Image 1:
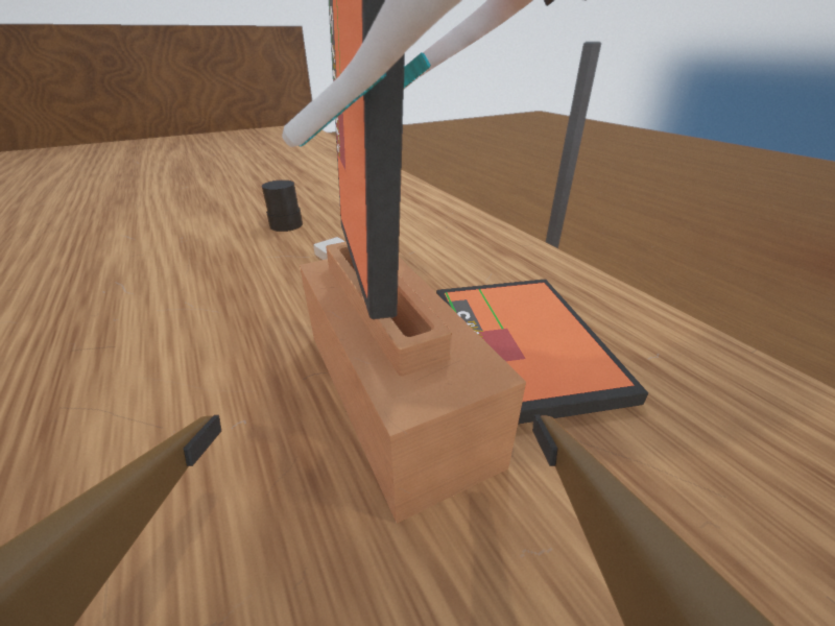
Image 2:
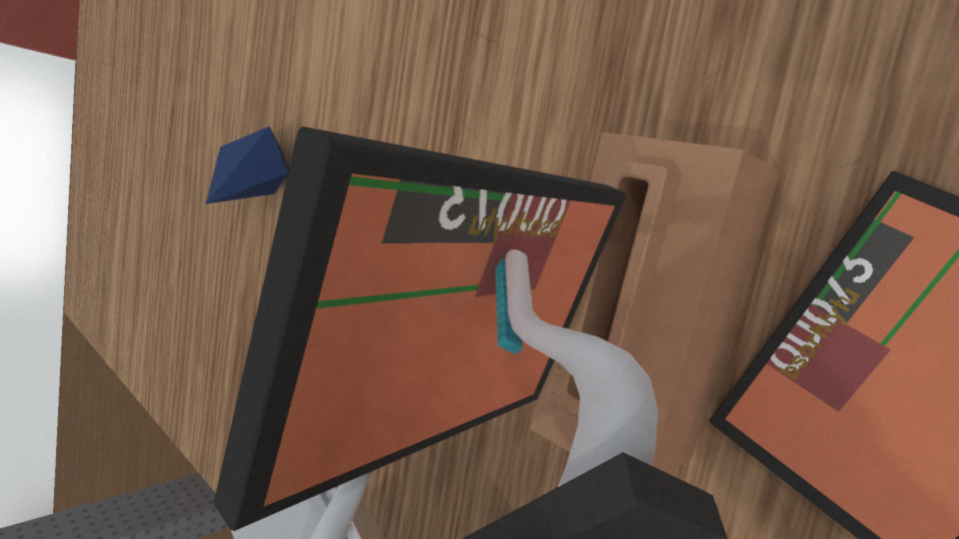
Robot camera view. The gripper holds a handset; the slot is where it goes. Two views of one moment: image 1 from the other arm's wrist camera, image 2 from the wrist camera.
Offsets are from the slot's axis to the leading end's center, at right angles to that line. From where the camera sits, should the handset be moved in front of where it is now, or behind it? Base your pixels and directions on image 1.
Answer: behind
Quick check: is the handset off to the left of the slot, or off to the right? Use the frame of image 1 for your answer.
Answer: It's off to the left.
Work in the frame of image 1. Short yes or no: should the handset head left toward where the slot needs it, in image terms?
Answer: No
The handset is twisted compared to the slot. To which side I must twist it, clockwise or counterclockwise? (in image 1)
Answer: Counterclockwise
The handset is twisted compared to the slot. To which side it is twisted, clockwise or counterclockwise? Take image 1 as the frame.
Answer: Clockwise
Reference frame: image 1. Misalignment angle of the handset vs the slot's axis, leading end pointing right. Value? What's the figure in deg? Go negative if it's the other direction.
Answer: -4
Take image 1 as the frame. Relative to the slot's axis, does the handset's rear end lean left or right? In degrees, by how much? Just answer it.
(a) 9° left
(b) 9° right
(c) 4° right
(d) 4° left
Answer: c
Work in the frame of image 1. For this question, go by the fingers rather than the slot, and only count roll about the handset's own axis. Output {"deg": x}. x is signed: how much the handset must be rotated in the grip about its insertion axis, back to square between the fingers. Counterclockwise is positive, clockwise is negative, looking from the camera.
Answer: {"deg": -28}
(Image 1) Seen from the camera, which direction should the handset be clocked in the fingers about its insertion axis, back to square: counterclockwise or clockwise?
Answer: clockwise
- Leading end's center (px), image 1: (363, 262)
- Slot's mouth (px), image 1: (377, 280)
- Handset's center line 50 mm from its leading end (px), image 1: (360, 106)
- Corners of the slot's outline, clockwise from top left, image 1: (337, 247), (358, 242), (433, 328), (406, 336)
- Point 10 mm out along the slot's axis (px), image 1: (376, 257)
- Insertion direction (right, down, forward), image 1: [0.01, 0.82, 0.57]
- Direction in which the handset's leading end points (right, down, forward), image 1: [-0.05, 0.83, 0.56]
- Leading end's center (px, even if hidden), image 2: (568, 298)
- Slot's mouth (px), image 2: (604, 293)
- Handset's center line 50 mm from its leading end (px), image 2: (463, 316)
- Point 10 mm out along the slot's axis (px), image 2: (587, 294)
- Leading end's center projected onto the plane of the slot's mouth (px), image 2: (586, 296)
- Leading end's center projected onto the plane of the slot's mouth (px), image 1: (366, 287)
